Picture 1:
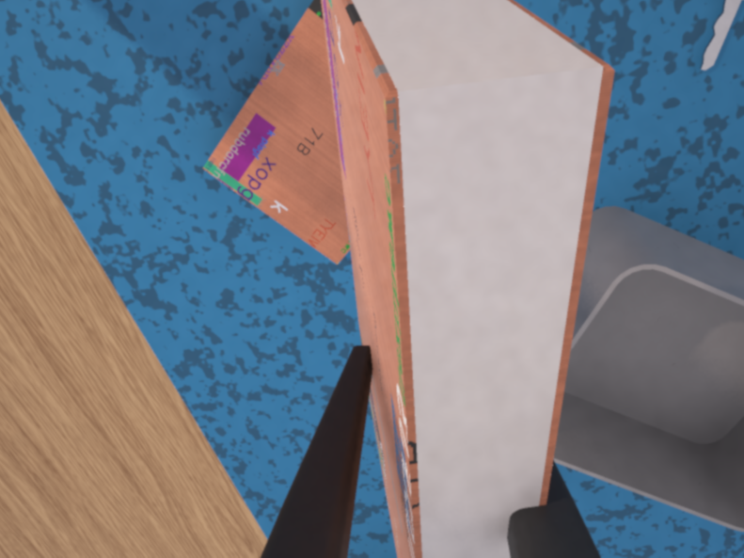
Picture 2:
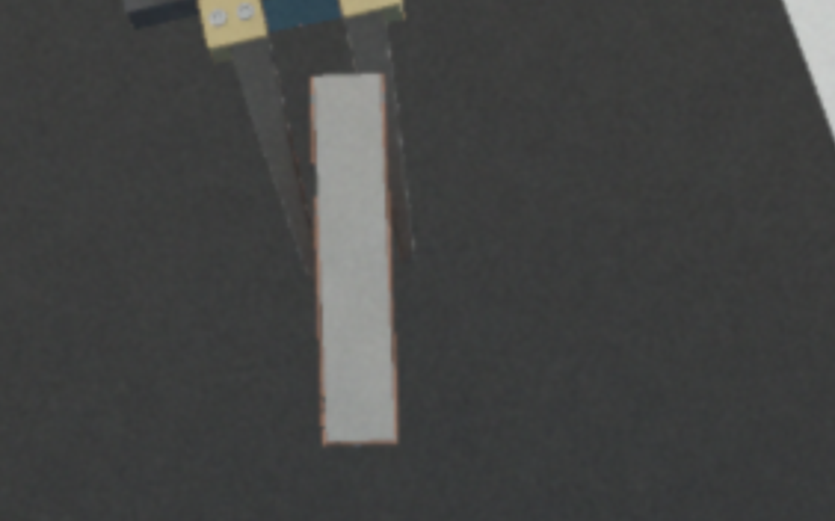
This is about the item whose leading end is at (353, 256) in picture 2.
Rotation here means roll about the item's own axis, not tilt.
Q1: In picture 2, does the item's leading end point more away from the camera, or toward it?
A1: toward
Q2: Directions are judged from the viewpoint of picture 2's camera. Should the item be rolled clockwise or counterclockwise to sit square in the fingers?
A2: counterclockwise
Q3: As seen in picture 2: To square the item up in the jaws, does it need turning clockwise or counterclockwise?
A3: counterclockwise
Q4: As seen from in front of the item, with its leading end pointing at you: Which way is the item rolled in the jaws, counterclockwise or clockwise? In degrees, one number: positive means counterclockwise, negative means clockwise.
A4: -11
